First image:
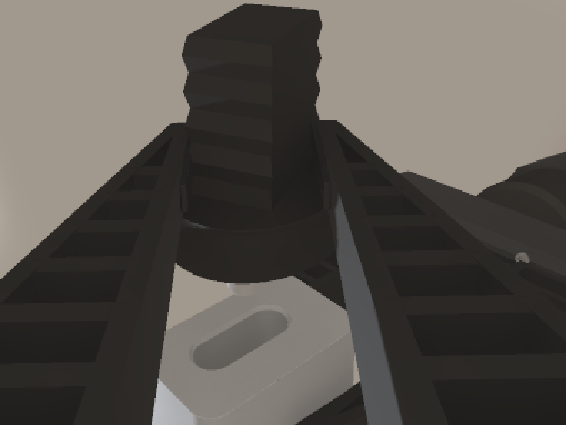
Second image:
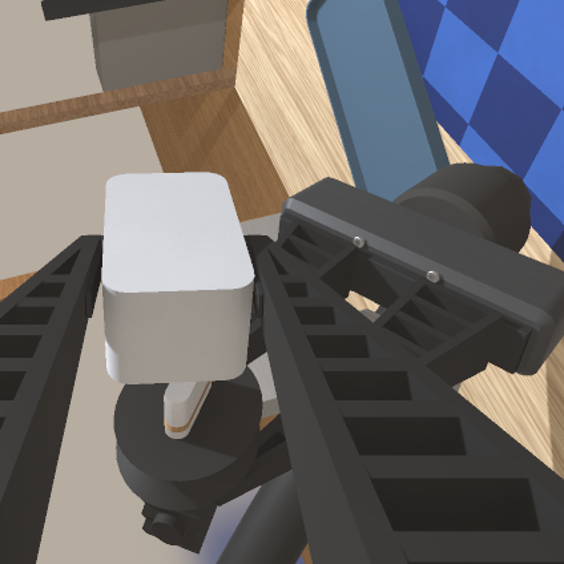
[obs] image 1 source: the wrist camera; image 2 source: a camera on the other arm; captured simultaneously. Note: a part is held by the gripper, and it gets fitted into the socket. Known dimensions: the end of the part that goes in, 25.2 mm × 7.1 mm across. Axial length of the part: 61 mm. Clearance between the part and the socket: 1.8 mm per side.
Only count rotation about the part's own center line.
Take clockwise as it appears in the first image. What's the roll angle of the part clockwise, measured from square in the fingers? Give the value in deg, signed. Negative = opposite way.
23

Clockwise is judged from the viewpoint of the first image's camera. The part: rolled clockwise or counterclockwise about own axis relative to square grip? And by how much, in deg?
23° clockwise
